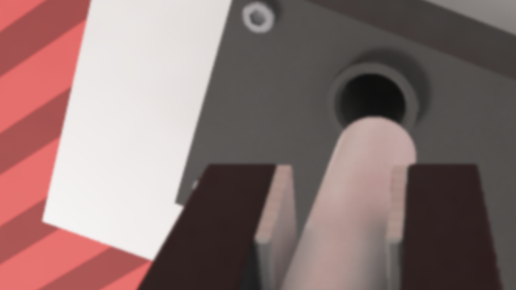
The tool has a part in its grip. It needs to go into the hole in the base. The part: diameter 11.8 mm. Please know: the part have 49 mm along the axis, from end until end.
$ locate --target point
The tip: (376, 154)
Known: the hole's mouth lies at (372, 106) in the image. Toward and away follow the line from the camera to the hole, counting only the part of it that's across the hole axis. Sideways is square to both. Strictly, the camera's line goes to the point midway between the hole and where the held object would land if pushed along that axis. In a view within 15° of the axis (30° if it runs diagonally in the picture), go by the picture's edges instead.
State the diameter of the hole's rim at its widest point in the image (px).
68 px

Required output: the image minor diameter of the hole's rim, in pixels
62 px

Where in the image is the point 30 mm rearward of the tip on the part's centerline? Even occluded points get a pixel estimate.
(347, 251)

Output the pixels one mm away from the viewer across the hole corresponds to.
5.2

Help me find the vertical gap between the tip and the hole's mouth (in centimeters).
3.2 cm

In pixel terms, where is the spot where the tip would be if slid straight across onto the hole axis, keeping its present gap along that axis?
(341, 180)

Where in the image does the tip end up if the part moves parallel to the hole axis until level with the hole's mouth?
(401, 83)

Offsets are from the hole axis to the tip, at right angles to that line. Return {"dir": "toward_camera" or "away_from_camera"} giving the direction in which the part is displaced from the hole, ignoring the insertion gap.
{"dir": "toward_camera"}

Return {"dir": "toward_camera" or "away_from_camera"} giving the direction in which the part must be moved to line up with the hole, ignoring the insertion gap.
{"dir": "away_from_camera"}

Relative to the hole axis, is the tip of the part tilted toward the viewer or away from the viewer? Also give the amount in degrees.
0°

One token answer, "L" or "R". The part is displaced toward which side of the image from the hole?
R

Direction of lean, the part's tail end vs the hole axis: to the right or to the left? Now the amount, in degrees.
right, 1°

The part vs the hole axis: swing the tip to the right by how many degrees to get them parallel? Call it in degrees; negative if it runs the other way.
+1

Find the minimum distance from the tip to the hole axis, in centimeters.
0.7 cm
